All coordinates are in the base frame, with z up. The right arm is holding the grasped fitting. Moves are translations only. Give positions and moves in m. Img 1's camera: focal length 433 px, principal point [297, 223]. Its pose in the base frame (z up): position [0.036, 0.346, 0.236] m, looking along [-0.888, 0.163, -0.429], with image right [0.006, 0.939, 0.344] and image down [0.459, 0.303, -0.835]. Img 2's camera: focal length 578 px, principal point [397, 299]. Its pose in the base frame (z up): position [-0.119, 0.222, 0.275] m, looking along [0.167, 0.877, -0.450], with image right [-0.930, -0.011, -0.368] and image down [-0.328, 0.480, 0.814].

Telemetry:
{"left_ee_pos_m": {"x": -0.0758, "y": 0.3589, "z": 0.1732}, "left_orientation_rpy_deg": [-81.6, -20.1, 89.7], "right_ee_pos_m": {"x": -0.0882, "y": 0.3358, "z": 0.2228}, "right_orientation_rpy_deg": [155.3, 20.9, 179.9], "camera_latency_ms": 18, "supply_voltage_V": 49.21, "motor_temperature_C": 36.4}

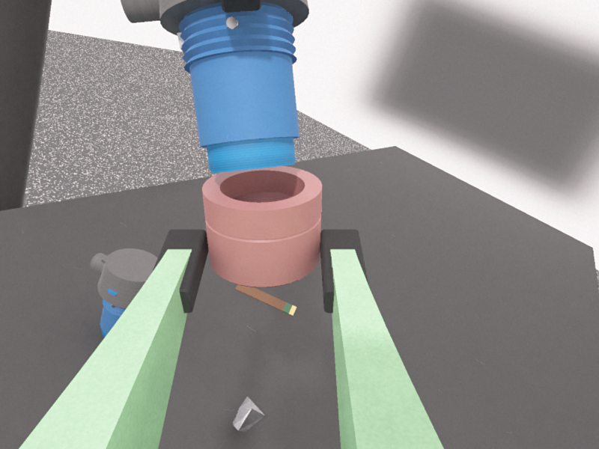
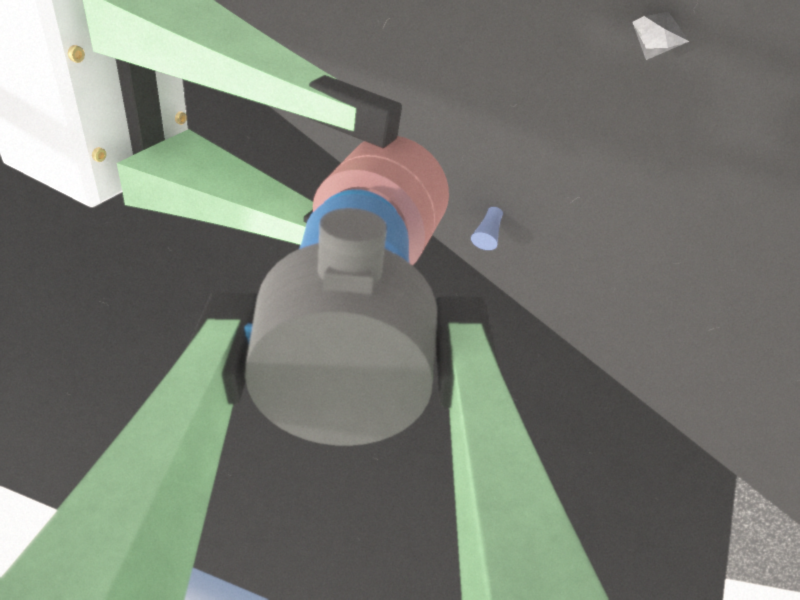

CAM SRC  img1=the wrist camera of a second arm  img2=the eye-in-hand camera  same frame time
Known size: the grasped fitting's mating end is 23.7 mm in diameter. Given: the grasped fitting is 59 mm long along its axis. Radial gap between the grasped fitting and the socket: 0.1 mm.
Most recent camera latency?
18 ms
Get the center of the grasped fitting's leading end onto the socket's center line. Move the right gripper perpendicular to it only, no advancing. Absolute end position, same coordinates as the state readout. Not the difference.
{"x": -0.0890, "y": 0.3380, "z": 0.2236}
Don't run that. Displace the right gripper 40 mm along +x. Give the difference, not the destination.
{"x": 0.0400, "y": 0.0000, "z": 0.0000}
